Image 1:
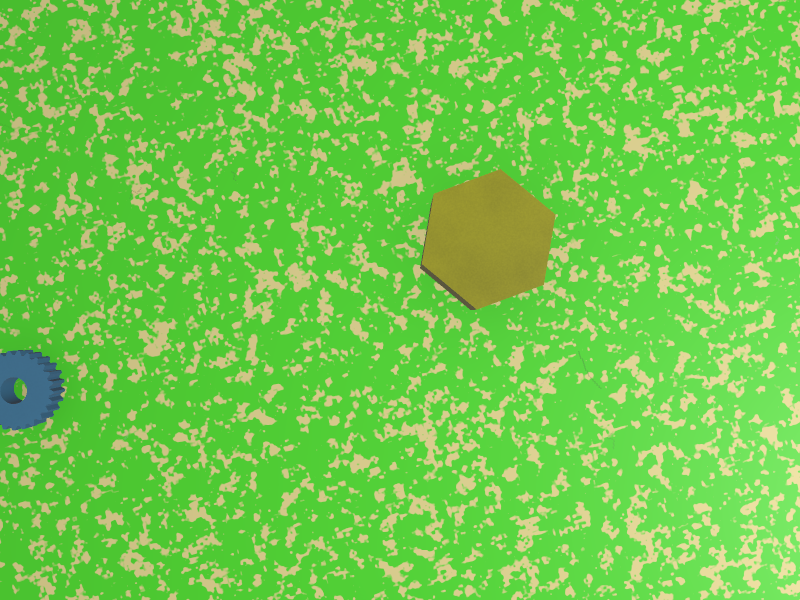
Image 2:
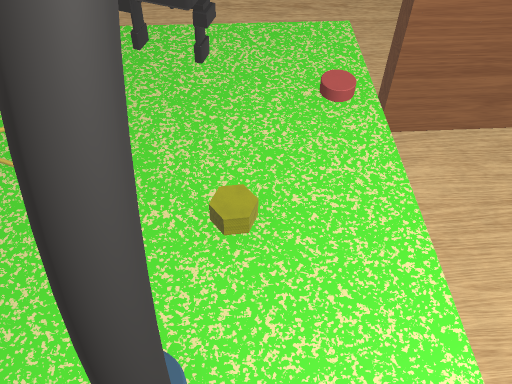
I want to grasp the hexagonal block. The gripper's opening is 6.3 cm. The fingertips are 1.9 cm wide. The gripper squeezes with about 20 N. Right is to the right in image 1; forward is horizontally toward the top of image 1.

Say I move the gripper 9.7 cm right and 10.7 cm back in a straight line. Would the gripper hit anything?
No
